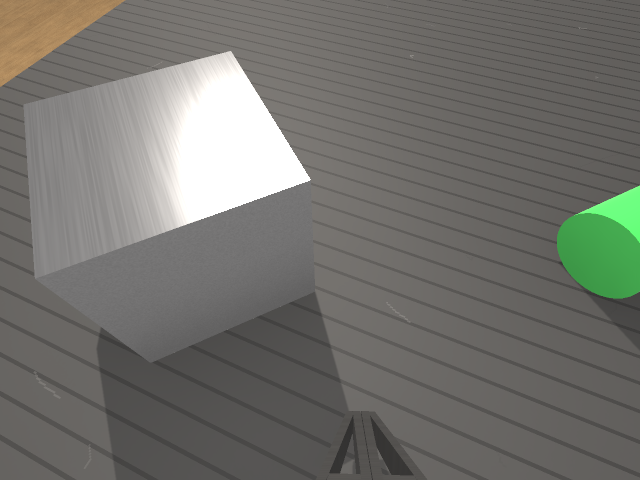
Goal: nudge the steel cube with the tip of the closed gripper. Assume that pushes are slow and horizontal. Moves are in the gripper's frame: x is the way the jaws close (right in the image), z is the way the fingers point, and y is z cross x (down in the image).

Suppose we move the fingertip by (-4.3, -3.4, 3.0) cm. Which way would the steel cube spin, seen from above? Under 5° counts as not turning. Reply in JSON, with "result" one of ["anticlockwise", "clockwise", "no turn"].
{"result": "no turn"}

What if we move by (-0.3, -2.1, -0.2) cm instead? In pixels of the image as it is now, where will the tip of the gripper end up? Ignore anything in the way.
(352, 349)

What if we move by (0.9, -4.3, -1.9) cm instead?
(416, 285)
